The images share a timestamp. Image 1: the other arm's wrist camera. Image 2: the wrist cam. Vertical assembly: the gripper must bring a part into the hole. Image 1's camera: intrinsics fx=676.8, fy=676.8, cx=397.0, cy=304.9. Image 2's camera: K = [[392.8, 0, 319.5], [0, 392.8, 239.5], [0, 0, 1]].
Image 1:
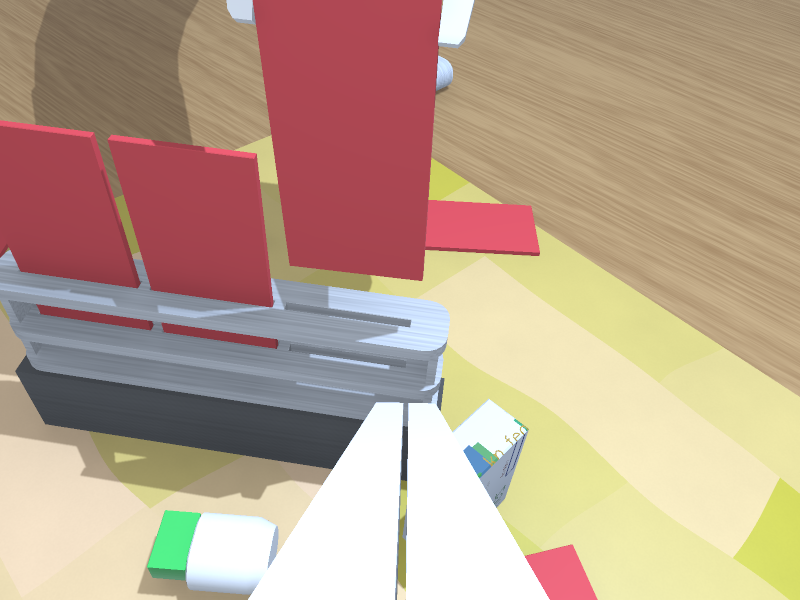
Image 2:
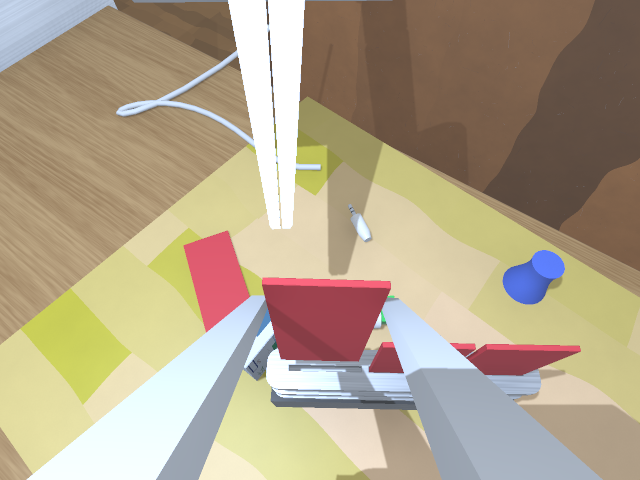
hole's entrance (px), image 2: (325, 368)
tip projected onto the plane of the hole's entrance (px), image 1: (355, 318)
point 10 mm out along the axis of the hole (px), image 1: (347, 292)
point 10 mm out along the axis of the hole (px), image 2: (325, 364)
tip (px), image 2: (319, 358)

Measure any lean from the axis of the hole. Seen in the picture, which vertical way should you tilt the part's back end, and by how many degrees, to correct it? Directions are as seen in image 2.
Down, 2°
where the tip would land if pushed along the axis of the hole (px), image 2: (320, 366)
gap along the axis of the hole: 2.06 cm

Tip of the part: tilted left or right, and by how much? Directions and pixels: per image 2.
Left by 2°

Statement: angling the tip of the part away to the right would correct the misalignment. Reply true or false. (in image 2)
true
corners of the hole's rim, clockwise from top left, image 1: (286, 302), (410, 319), (409, 326), (284, 308)
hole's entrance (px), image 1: (347, 314)
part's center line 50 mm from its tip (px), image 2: (322, 327)
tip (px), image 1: (356, 270)
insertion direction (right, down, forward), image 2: [0.01, 0.48, 0.88]
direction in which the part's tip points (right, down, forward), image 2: [-0.02, 0.51, 0.86]

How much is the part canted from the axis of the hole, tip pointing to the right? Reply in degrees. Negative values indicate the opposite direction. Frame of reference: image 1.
2

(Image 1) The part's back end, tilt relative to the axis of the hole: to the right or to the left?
left
